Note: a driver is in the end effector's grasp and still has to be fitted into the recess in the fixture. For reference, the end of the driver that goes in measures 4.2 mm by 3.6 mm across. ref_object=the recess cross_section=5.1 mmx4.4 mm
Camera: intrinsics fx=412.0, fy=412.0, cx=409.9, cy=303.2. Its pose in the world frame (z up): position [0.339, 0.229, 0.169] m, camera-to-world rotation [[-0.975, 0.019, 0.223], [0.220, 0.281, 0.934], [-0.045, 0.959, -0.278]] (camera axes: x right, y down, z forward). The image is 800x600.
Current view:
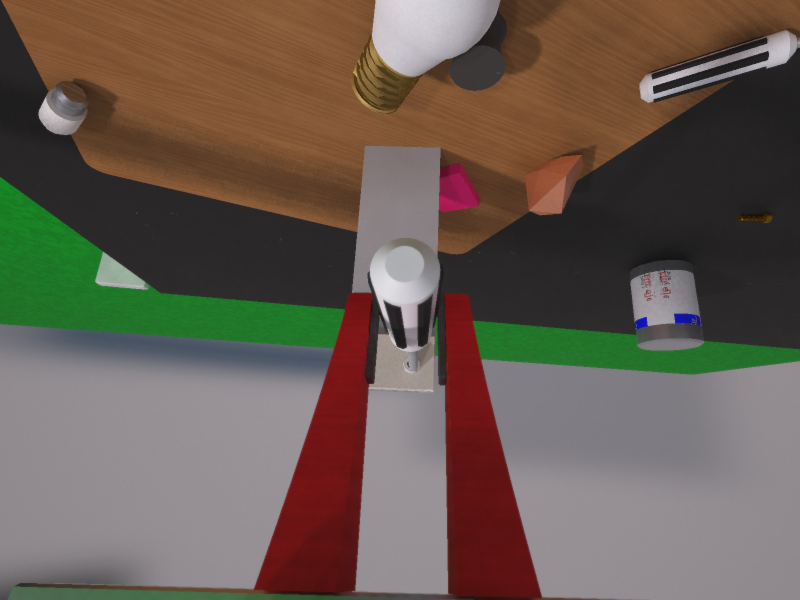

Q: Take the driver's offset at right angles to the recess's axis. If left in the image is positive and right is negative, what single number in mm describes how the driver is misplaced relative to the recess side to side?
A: -1.1 mm
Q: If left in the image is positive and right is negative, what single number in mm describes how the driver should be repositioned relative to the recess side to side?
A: +1.1 mm
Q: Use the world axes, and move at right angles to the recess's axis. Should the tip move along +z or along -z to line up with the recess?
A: -z
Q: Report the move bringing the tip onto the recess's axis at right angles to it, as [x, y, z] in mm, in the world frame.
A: [1.2, -0.3, -2.4]
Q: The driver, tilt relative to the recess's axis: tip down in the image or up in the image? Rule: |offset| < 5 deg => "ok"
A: ok
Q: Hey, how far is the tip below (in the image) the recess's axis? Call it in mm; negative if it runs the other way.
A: 2.4
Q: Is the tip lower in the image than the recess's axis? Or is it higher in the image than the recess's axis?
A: lower
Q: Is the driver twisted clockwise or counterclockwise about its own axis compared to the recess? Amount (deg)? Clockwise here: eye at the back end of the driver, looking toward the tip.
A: Can't tell exactly from this view: somewhere between 20 deg clockwise and 9 deg counterclockwise. A closer look or another angle would help.
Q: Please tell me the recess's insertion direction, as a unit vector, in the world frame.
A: [0.20, 0.98, 0.00]
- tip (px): [413, 367]
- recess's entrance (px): [411, 363]
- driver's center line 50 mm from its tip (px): [412, 350]
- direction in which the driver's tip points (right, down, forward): [0.02, 0.28, 0.96]
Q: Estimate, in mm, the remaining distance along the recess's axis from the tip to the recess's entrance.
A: Unclear when looking along the axis: roughly 0 to 7 mm. A look from the side would settle it.
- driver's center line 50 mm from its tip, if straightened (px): [412, 350]
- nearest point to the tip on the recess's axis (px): [411, 362]
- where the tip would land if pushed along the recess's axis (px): [413, 368]
